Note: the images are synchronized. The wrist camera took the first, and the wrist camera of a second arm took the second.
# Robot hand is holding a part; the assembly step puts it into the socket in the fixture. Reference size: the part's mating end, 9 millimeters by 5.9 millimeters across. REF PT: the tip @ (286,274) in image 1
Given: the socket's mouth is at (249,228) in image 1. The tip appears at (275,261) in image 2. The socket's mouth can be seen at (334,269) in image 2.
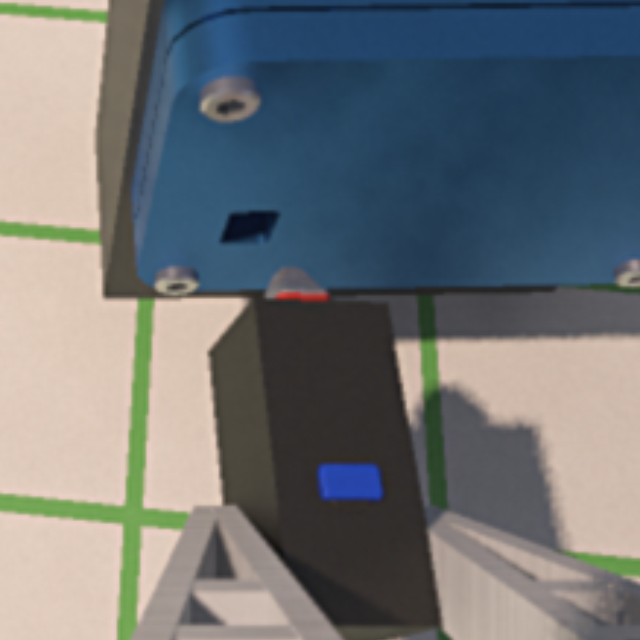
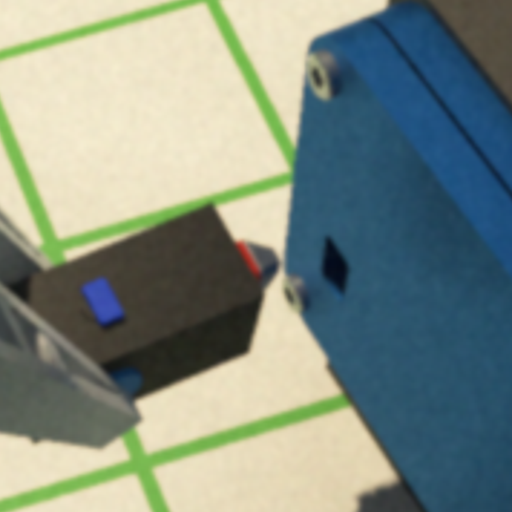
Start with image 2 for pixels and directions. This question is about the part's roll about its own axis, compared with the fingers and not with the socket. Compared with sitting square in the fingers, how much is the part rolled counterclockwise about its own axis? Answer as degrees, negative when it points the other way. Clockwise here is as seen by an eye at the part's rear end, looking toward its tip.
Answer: -8
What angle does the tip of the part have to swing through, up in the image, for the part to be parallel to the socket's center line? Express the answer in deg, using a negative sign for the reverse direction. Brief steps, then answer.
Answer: Tip at (275,261)
20 mm back along its center line: (136,318)
If it were straight, that would be at (136,319)
The difference has a component of 0.2 px up in the image
At about 7.84 px/mm, that's 0.2 / 7.84 = 0.0 mm
Its rear end leans asin(0.0 / 20) = 0° that way
Answer: 0
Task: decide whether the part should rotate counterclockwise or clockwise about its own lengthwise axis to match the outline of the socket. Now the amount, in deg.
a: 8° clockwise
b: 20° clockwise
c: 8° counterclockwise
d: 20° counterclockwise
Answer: c
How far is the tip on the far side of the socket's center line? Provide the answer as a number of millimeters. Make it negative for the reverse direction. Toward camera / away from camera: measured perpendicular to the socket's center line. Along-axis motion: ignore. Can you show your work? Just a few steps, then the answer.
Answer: Image 2: tip at (275,261), socket at (334,269)
Image 1: tip at (286,274), socket at (249,228)
Let g be the gap along the axis, d the offset away from image 2's camera, and s the offset downward in image 2
s ≈ -4.1 mm
In image 2 it looks 6.6 mm out along the axis: 0.93 g + 0.36 d = 6.6
In image 1 it looks 3.4 mm across the axis (right is positive): -0.7 d + 0.72 s = 3.4
Solving: g = 10.6 mm, d = -9.1 mm
Answer: -9.1
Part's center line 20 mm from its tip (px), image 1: (309,452)
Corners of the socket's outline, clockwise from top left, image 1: (229,211), (282,210), (267,243), (218,244)
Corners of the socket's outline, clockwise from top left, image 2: (326,231), (350,265), (342,306), (320,273)
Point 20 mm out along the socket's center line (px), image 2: (203,324)
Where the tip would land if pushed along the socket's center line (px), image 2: (347,231)
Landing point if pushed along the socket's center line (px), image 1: (275,190)
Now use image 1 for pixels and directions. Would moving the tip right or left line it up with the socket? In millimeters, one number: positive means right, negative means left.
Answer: -3.6
